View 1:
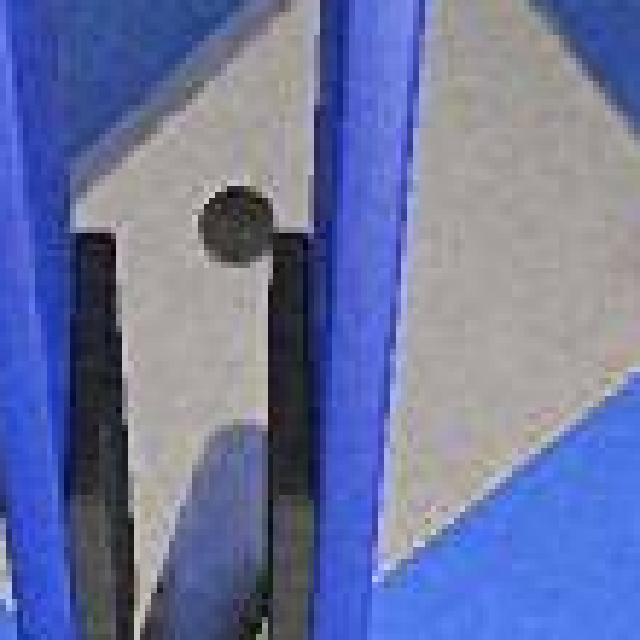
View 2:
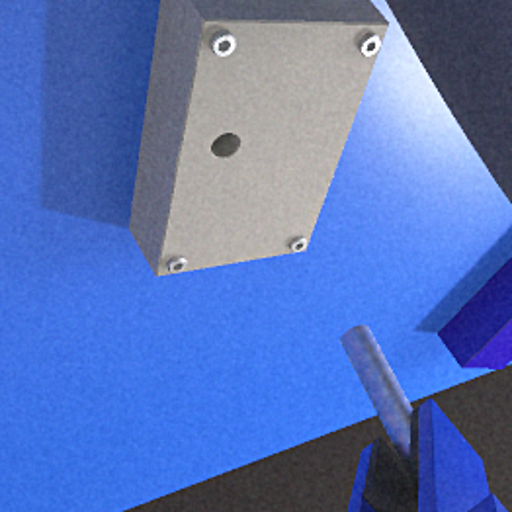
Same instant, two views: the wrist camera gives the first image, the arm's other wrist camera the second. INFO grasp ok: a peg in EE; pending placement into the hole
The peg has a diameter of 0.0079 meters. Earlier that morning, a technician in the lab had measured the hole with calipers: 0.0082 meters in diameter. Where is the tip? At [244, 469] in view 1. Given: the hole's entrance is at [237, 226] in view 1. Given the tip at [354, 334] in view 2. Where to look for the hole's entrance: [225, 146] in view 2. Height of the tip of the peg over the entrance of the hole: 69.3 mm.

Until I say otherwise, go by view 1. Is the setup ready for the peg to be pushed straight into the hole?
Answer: Not yet. Tilt the peg's rear end 5 degrees right and 2 degrees away from the camera, pivoting on its tip. Move the peg 0.7 mm left and 0.9 mm towards the camera. Then push it straight in.

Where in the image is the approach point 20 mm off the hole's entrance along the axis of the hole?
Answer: [237, 281]

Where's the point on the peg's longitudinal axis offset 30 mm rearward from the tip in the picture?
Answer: [208, 605]

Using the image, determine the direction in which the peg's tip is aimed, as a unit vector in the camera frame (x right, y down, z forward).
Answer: [0.09, -0.47, 0.88]

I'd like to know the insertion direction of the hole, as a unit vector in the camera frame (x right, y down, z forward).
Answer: [0.00, -0.51, 0.86]

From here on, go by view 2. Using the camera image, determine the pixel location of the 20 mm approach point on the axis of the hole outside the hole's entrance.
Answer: [259, 196]

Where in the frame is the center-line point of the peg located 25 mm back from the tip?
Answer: [399, 419]

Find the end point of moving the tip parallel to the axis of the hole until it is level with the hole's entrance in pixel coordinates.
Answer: [229, 146]

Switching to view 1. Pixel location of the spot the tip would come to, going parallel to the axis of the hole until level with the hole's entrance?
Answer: [244, 234]
